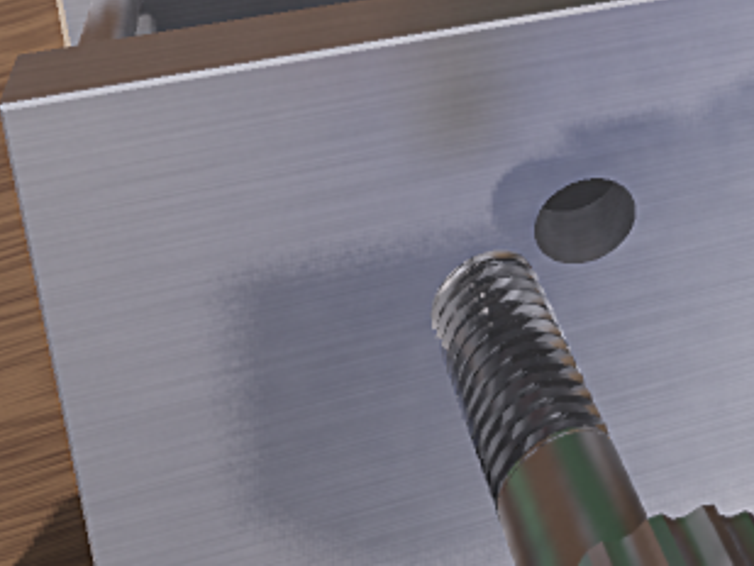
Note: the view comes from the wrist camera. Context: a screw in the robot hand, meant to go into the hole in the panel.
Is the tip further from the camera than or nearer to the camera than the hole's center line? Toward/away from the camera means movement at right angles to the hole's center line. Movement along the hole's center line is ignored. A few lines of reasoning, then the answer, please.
Tip at [482, 294], hole at [585, 221]
Gap along the axis ≈ 10.9 mm
Pushed straight in, it lands at [469, 203]
Its miss has a component of 51.8 px nearer to the camera
Scale that way ≈ 7.79 px/mm
Offset = 51.8 / 7.79 = 6.6 mm
Answer: Nearer

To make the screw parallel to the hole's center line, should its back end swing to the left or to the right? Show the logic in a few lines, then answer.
Tip at [482, 294]
20 mm back along its center line: [562, 493]
If it were straight, that would be at [514, 516]
The difference has a component of 52.3 px to the right
At about 13.85 px/mm, that's 52.3 / 13.85 = 3.8 mm
Its back end leans asin(3.8 / 20) = 11° that way, so its tip points to the left
Answer: Left

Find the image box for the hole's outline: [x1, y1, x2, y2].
[534, 178, 635, 263]

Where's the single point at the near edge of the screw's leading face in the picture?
[473, 254]

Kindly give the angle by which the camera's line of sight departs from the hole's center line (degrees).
46°

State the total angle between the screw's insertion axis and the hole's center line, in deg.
11°
